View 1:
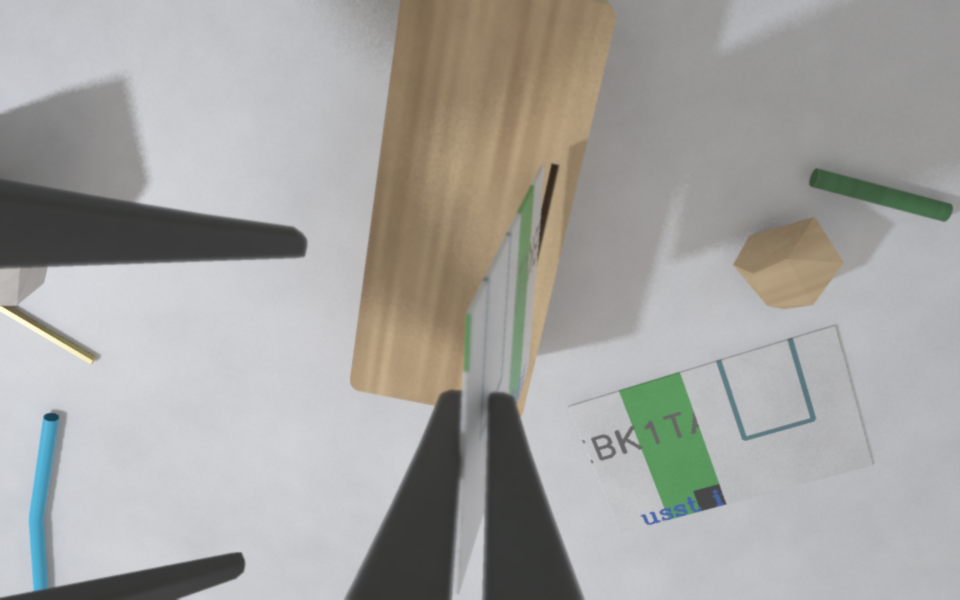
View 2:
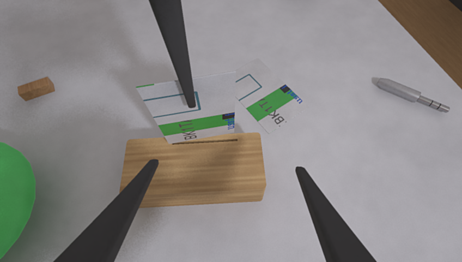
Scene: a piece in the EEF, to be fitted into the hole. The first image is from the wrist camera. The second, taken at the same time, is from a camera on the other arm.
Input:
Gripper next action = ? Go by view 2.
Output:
Swing the piece's rear end 7° away from the camera, pivoting on its tip. Roll it 8° clockwise, as seen from its rear end. Shift the piece 1.7 mm right and 0.5 mm toward the camera. Then guide it straight in.
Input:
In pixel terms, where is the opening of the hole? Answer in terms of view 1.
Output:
(532, 266)
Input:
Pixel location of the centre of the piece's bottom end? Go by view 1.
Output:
(534, 269)
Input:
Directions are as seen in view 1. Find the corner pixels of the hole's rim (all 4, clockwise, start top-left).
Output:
(551, 164), (559, 165), (516, 357), (508, 356)
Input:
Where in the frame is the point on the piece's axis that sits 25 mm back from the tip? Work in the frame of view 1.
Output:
(519, 310)
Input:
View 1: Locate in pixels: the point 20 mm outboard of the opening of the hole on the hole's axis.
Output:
(531, 297)
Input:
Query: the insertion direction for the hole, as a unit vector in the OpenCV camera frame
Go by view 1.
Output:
[0.07, -0.41, 0.91]
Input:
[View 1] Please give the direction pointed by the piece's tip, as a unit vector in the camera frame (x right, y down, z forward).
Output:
[0.19, -0.40, 0.90]
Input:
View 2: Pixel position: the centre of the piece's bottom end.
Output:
(201, 137)
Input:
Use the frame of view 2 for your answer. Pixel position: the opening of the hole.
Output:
(204, 141)
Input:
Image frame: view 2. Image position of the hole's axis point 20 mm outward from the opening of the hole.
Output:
(202, 129)
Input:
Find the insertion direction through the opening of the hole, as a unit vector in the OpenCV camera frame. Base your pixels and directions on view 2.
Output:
[0.02, 0.49, 0.87]
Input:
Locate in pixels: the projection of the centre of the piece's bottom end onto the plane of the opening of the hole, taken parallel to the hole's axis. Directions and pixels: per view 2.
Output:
(202, 141)
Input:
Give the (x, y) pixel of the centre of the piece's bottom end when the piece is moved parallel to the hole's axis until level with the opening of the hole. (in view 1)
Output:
(534, 259)
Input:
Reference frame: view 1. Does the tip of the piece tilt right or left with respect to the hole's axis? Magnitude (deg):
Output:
Right, 7°
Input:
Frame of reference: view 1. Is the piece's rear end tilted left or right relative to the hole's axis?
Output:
Left
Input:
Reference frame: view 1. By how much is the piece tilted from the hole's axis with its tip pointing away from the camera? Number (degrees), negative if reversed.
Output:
0
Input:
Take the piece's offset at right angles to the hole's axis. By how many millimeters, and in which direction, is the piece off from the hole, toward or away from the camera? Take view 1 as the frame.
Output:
1.7 mm toward the camera
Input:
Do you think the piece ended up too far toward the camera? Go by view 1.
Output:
Yes
